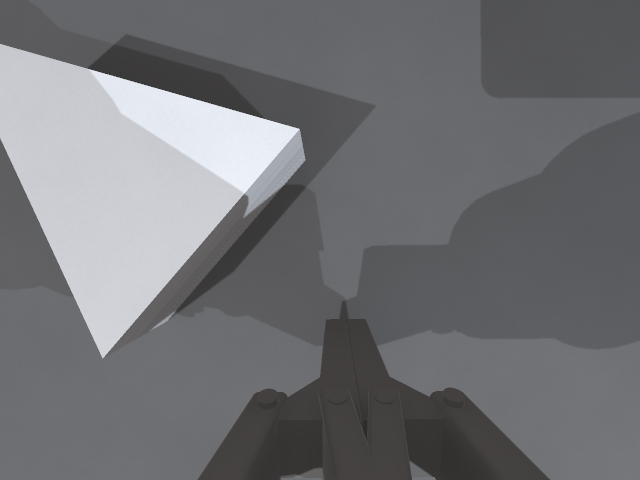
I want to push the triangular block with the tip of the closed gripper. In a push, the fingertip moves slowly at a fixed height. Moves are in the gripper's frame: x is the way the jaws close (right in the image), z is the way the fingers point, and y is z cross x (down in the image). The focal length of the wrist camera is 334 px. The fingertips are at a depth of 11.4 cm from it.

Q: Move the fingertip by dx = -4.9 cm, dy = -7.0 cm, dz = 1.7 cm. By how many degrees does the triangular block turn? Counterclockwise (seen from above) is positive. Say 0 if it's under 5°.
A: 29

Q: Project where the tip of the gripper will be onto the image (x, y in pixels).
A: [198, 126]

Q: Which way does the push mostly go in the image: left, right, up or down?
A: up

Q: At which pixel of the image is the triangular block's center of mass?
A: [153, 184]

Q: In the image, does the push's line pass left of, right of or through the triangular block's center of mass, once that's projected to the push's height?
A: Right of it

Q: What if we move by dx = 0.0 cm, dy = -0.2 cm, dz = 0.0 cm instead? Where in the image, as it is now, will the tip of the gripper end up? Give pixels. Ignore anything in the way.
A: [345, 334]

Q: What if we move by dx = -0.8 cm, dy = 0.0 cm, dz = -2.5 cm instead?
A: [322, 391]

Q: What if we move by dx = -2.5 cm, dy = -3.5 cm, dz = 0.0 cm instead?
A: [268, 241]
